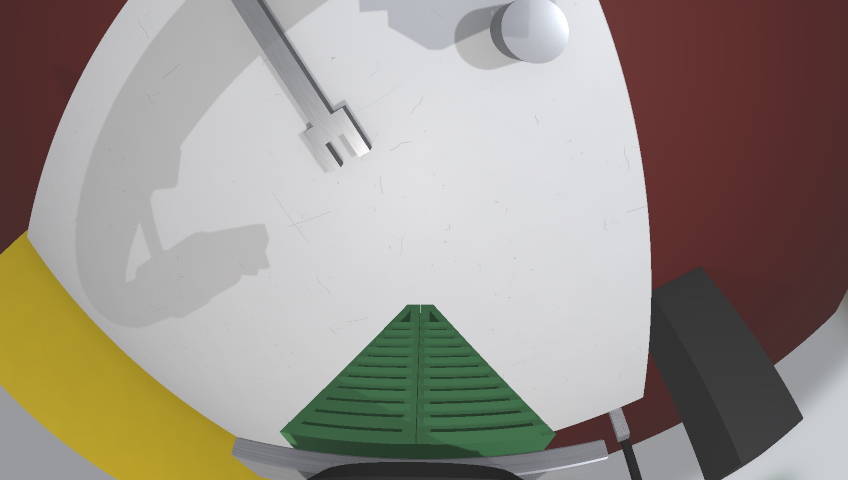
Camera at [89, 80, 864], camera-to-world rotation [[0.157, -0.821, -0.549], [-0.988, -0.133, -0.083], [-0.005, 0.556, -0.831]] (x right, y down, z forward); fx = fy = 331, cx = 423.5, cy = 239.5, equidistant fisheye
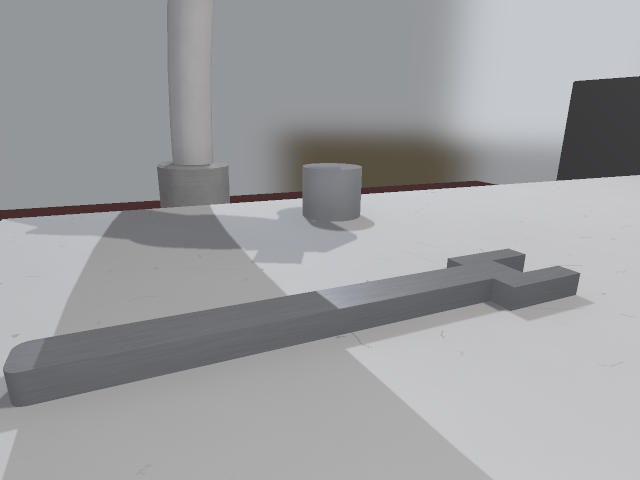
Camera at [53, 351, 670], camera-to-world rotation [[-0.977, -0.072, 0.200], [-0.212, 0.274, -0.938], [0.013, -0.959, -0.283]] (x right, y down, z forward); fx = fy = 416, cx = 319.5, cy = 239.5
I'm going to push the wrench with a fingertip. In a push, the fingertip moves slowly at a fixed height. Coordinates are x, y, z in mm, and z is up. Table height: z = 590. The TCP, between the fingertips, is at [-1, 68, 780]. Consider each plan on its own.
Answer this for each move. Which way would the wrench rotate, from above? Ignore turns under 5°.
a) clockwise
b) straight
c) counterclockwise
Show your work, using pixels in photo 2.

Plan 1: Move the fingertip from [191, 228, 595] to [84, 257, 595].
Center of mass: [369, 303]
Path: [43, 311] to [277, 398]
Looking along the push, its line passes 69 mm right of the center of mass.
Pushing on the right turns it counterclockwise.
Answer: c

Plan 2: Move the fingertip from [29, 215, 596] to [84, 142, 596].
Center of mass: [369, 303]
Path: [469, 343] to [344, 261]
Looking along the push, its line passes 15 mm right of the center of mass.
Pushing on the right turns it counterclockwise.
Answer: c

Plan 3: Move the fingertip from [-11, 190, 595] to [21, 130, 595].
Center of mass: [369, 303]
Path: [570, 322] to [465, 264]
Looking along the push, its line passes 69 mm right of the center of mass.
Pushing on the right turns it counterclockwise.
Answer: c

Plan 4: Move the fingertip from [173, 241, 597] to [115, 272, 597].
Center of mass: [369, 303]
Path: [53, 328] to [145, 410]
Looking along the push, its line passes 95 mm right of the center of mass.
Pushing on the right turns it counterclockwise.
Answer: c

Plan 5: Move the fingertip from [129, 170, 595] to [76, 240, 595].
Center of mass: [369, 303]
Path: [245, 273] to [320, 366]
Looking along the push, its line passes 38 mm right of the center of mass.
Pushing on the right turns it counterclockwise.
Answer: c
